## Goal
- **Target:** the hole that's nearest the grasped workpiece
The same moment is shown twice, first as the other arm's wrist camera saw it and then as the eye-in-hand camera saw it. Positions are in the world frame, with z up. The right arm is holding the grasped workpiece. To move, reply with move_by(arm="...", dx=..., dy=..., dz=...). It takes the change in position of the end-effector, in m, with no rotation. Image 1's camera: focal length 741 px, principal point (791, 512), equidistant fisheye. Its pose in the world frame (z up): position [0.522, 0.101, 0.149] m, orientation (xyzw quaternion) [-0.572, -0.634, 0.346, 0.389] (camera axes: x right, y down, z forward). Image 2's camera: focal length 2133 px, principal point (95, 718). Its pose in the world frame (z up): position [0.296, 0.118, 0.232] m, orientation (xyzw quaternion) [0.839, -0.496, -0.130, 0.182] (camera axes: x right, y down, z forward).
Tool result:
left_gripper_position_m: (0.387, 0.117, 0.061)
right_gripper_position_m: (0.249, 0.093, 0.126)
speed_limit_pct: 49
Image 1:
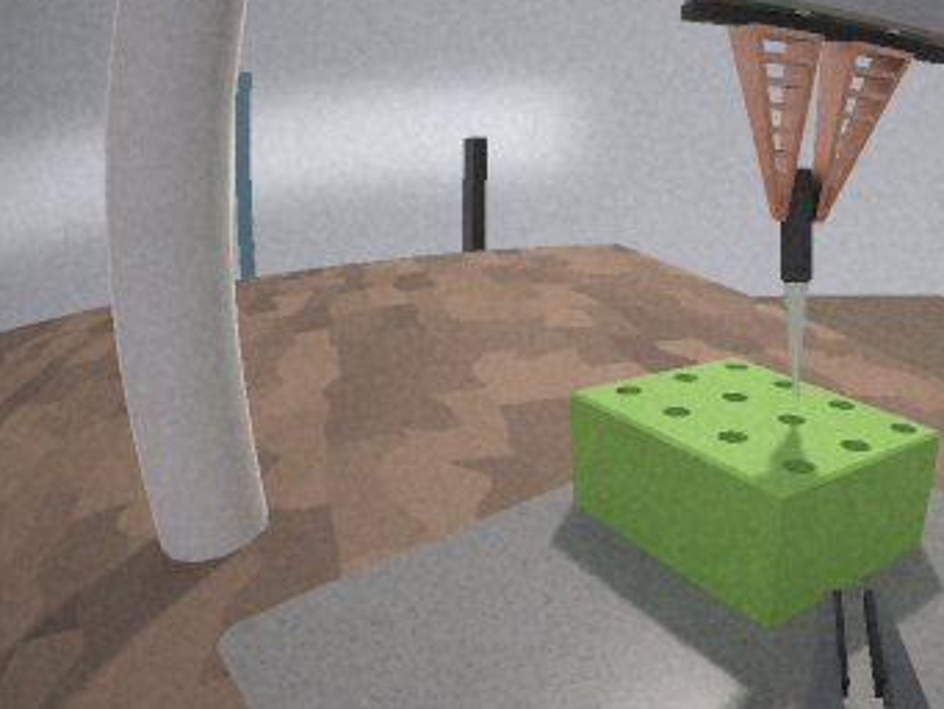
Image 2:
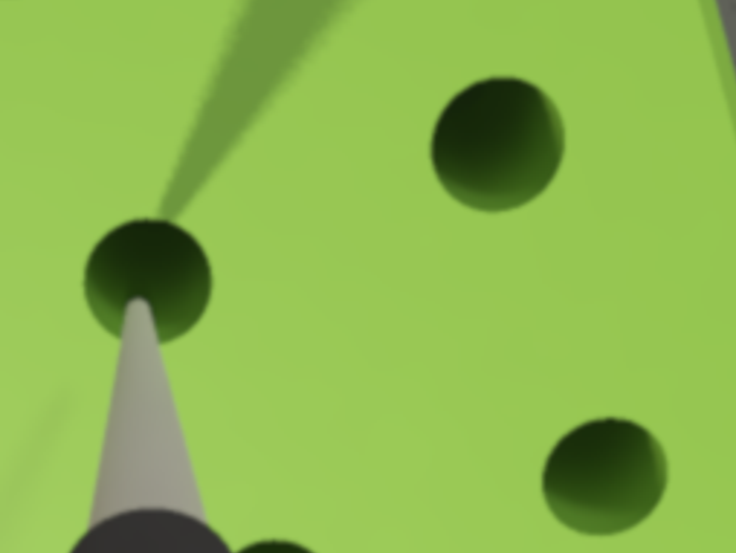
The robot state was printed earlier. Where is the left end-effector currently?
(0.387, 0.117, 0.061)

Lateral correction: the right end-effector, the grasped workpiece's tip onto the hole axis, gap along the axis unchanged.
move_by(arm="right", dx=0.000, dy=-0.001, dz=0.000)
